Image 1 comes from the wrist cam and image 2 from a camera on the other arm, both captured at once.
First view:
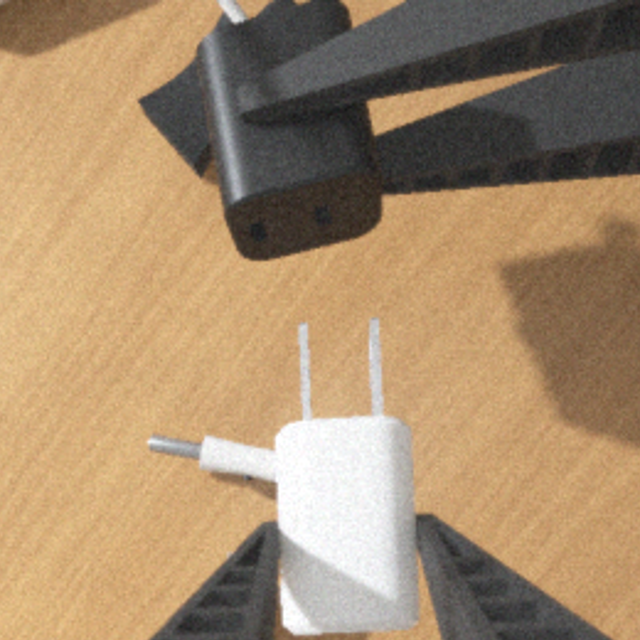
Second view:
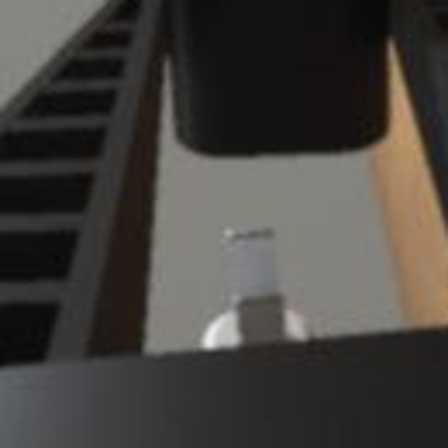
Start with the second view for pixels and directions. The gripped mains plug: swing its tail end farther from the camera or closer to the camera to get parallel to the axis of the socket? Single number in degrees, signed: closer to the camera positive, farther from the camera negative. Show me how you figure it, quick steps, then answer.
Tip at (254, 262)
10 mm back along its center line: (258, 316)
If it were straight, that would be at (258, 323)
The difference has a component of 6.2 px farther from the camera
At about 4.48 px/mm, that's 6.2 / 4.48 = 1.4 mm
Its tail end leans asin(1.4 / 10) = 8° that way, so its tip points closer to the camera
Final answer: 8
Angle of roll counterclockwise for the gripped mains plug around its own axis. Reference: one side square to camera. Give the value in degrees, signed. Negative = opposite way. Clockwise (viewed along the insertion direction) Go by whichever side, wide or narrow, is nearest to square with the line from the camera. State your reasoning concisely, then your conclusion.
Across its tip, its midline runs from (231, 264) to (278, 260)
Square to the camera, that would run from (231, 263) to (278, 261)
So it's rolled about 2° clockwise
Final answer: -2
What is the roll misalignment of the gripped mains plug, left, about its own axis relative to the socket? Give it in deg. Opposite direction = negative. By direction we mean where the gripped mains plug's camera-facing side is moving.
-3
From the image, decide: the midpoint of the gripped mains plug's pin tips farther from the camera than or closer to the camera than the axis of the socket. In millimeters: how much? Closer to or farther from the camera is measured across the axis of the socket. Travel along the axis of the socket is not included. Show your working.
The second view: tip at (254, 262), socket at (274, 93)
The first view: tip at (338, 325), socket at (290, 224)
Let g be the gap along the axis, d the offset away from the second view's camera, and s the offset to the right in the second view
s ≈ -3.7 mm
In the second view it looks 22.8 mm out along the axis: 0.9 g - 0.44 d - 0.01 s = 22.8
In the first view it looks 5.2 mm across the axis (right is positive): -1.0 d + 0.03 s = 5.2
Solving: g = 22.7 mm, d = -5.3 mm
Final answer: 5.3 mm closer
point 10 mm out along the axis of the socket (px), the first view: (299, 274)
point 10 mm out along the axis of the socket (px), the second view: (277, 159)
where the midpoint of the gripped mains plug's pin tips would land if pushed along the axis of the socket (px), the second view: (246, 112)
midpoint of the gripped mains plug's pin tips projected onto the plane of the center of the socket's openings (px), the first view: (316, 207)
